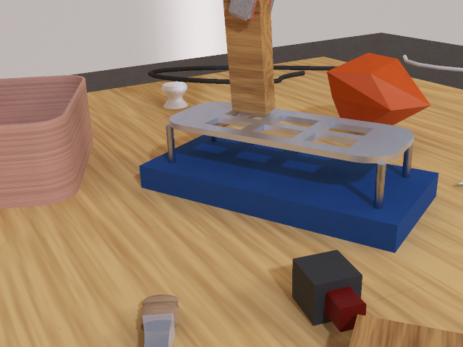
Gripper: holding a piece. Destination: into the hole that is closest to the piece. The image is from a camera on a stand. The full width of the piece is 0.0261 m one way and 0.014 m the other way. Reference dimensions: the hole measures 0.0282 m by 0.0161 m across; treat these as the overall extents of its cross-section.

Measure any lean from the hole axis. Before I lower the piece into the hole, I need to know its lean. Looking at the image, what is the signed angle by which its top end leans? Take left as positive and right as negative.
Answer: 3°

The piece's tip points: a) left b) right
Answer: b

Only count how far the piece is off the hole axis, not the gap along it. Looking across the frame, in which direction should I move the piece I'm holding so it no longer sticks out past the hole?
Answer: To the left.

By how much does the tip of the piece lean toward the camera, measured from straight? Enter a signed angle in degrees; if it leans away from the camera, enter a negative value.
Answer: -5°
